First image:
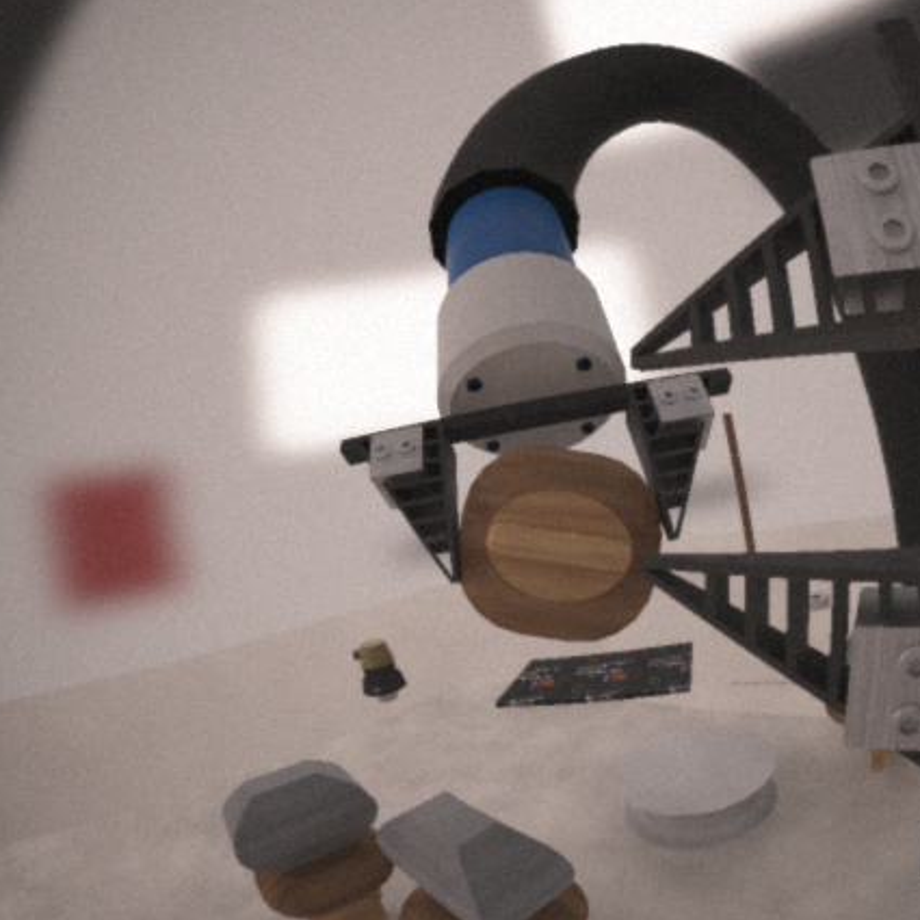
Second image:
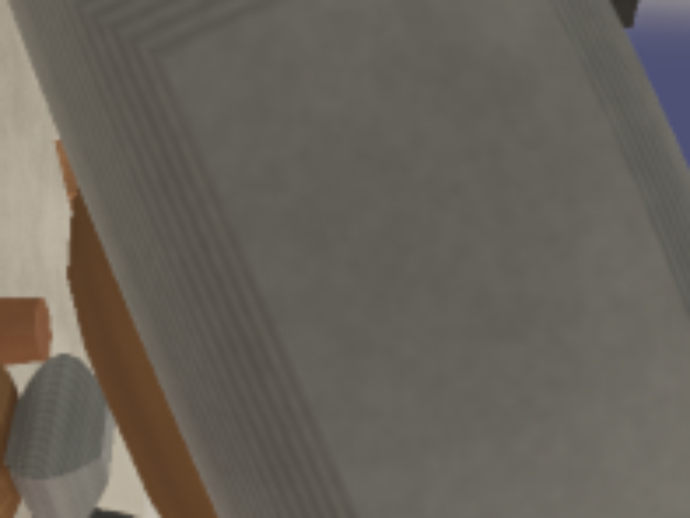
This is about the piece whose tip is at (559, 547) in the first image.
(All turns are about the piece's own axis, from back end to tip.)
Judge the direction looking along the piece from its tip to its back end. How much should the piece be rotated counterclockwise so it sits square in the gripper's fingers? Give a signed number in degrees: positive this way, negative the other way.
20
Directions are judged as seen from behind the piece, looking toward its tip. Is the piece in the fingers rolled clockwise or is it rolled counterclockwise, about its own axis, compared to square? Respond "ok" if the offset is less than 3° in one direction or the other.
counterclockwise
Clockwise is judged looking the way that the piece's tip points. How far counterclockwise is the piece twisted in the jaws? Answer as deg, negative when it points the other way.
20
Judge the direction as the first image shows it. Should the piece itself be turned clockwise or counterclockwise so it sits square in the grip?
counterclockwise
